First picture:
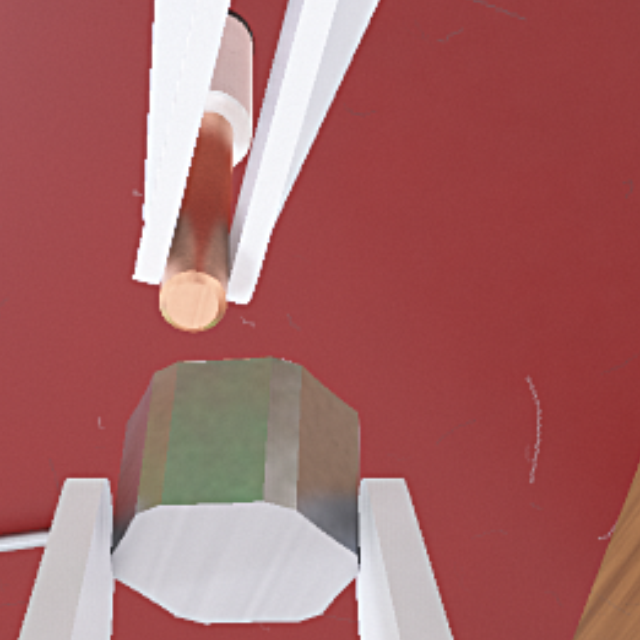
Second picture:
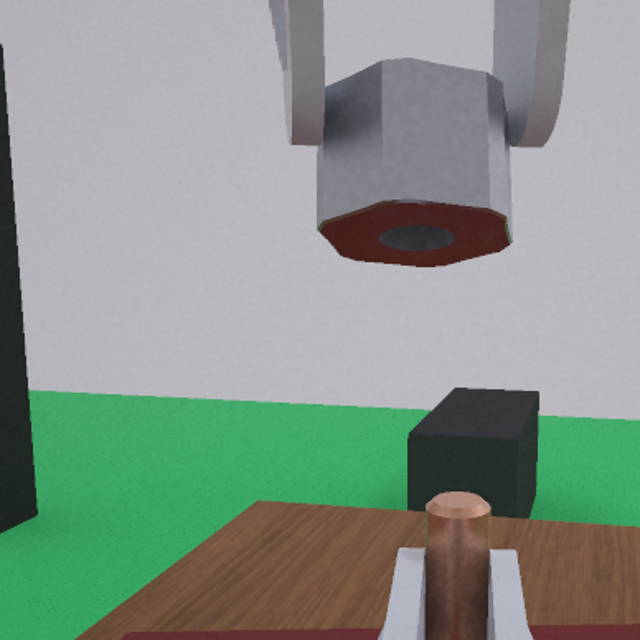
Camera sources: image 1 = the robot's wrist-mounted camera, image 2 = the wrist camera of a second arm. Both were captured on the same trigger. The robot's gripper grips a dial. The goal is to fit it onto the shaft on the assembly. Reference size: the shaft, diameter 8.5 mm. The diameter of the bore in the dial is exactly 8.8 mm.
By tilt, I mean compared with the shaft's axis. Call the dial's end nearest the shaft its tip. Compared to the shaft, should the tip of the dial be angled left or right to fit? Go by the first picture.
Left.
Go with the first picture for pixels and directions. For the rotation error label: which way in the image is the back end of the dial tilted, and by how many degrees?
Left, 2°
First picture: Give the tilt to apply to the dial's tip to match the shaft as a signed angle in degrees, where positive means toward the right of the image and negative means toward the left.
-2°
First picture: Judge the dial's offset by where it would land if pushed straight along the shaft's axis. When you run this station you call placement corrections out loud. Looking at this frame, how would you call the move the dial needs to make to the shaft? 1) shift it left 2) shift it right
1
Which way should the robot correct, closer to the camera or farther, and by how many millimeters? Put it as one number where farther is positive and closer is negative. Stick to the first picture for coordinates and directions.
+5.0 mm
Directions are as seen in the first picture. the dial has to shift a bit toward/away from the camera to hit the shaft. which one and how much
away, 5.0 mm
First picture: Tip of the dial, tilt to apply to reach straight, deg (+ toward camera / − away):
-22°
